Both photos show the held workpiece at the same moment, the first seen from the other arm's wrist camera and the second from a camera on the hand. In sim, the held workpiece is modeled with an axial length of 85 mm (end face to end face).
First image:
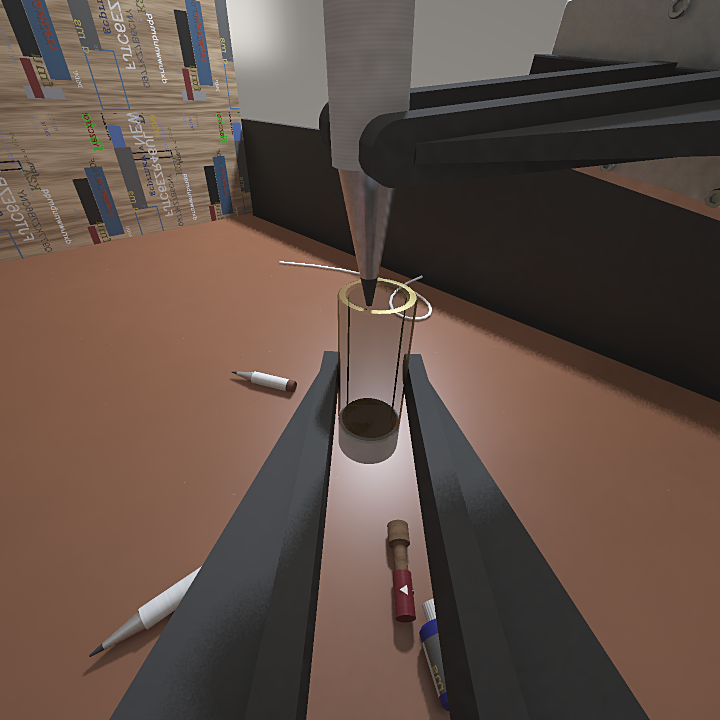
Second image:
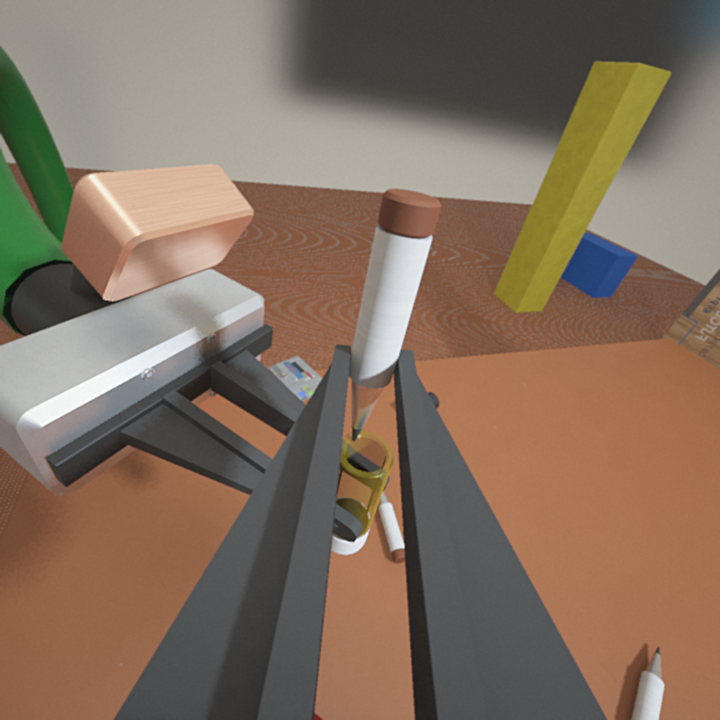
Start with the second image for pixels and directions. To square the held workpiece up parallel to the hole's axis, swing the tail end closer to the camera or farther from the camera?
Closer
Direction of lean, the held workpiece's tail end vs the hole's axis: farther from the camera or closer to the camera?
Farther
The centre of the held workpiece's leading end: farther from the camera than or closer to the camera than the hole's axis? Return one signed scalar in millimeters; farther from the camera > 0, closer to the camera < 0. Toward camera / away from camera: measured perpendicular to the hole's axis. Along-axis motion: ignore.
4.0
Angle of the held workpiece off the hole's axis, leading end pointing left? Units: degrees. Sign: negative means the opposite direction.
0
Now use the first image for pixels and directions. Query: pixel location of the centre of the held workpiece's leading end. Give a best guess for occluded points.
[369, 304]
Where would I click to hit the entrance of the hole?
[377, 294]
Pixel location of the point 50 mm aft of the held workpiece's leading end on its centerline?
[368, 31]
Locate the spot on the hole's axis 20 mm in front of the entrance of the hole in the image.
[383, 214]
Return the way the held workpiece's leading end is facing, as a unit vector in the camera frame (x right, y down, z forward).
[0.03, 0.79, 0.61]
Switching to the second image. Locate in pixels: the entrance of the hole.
[365, 452]
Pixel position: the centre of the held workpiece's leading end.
[353, 440]
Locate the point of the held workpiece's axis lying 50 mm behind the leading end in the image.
[382, 323]
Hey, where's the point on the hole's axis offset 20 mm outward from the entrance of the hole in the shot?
[376, 414]
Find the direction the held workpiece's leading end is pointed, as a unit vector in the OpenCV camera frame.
[-0.16, 0.81, 0.56]
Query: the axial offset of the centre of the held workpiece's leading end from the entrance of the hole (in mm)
0.2 mm
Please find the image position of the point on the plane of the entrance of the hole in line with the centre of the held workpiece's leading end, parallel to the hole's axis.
[353, 440]
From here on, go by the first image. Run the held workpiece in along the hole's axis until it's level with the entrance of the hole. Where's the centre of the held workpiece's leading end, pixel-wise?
[369, 305]
